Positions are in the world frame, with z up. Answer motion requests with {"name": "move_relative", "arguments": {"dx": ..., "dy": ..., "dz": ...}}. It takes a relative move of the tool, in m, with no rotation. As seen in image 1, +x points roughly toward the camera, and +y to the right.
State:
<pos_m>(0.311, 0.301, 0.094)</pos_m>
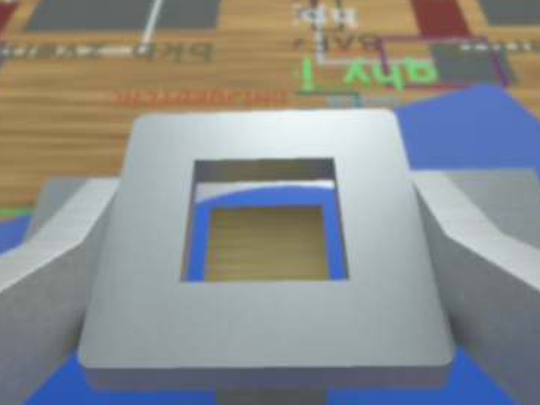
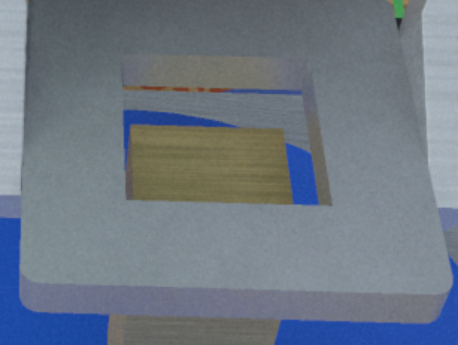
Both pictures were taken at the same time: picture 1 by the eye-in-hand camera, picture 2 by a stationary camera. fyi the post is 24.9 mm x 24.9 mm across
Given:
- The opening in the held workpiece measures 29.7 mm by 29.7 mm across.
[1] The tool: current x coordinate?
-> 0.311
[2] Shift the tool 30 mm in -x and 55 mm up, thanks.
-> {"name": "move_relative", "arguments": {"dx": -0.030, "dy": 0.000, "dz": 0.055}}
